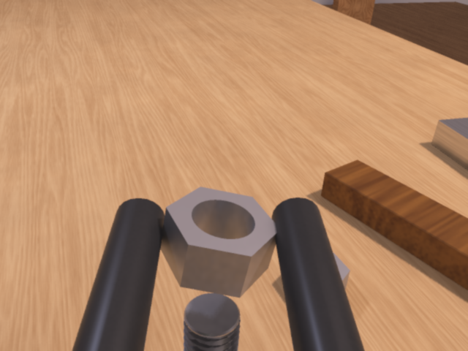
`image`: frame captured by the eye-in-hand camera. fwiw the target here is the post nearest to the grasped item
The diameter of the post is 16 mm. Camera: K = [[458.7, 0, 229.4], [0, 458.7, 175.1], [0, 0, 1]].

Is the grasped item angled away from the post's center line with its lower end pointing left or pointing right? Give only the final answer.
left
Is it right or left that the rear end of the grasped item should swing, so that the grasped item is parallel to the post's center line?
left
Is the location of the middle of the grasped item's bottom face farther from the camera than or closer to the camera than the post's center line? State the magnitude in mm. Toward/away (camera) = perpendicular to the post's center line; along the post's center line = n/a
5.8 mm farther
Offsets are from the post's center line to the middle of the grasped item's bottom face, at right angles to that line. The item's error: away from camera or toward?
Away from the camera.
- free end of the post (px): [212, 312]
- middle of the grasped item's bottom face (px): [214, 258]
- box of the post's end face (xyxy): [185, 293, 238, 334]
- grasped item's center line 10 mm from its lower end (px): [220, 229]
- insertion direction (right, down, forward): [-0.05, 0.85, 0.52]
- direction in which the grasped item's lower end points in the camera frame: [-0.19, 0.85, 0.50]
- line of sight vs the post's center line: 42°
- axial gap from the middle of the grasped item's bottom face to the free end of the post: 14.1 mm
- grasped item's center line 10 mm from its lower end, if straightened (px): [215, 229]
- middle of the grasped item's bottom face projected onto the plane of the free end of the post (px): [212, 296]
